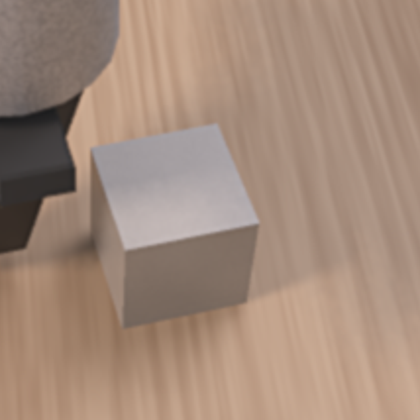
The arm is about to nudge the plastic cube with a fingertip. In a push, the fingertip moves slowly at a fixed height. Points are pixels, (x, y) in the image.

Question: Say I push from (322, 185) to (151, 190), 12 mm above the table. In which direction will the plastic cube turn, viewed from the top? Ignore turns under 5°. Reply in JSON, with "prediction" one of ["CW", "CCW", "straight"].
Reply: {"prediction": "CCW"}
